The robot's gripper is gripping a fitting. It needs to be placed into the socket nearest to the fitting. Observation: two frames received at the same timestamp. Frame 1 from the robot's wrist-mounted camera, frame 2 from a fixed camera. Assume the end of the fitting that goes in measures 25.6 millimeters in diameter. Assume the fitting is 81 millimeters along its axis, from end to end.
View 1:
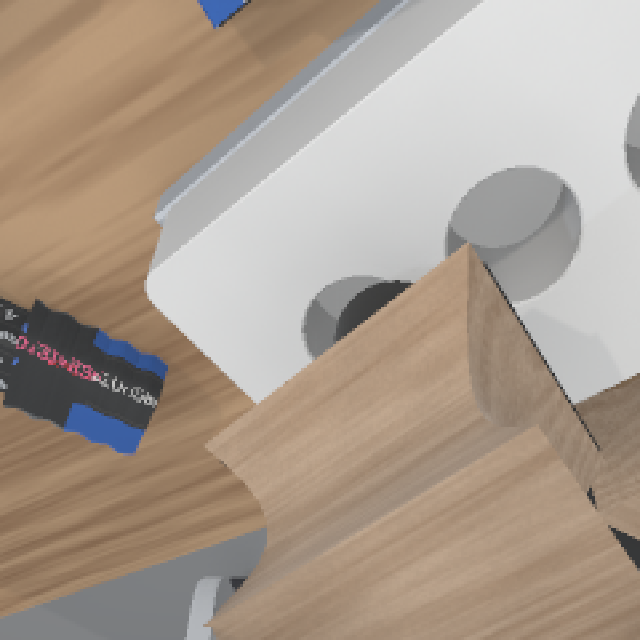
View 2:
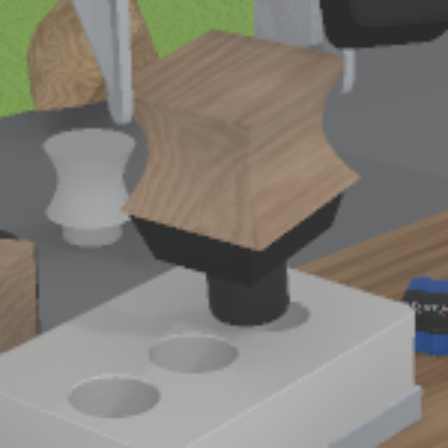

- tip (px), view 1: (392, 335)
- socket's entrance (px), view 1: (363, 335)
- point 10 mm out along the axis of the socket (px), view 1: (363, 363)
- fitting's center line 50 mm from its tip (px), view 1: (423, 491)
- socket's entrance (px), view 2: (265, 313)
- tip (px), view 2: (249, 307)
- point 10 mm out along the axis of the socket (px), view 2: (265, 284)
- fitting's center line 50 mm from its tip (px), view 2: (237, 166)
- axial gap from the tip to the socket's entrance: 4 mm
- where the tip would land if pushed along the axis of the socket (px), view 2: (249, 319)
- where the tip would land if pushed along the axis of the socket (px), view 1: (392, 324)
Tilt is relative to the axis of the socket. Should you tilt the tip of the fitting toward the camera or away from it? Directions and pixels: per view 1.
toward
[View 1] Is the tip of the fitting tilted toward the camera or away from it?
away
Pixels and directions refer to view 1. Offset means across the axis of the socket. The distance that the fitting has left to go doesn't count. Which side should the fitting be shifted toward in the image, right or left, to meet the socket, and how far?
Left, 6 mm
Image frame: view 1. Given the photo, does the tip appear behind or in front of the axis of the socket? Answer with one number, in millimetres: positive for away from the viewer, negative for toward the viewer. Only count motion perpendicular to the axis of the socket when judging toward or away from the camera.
-3
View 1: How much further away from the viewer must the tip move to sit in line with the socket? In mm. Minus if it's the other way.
3
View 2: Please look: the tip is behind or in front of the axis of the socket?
in front
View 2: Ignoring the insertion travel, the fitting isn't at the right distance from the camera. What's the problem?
It's too close to the camera.
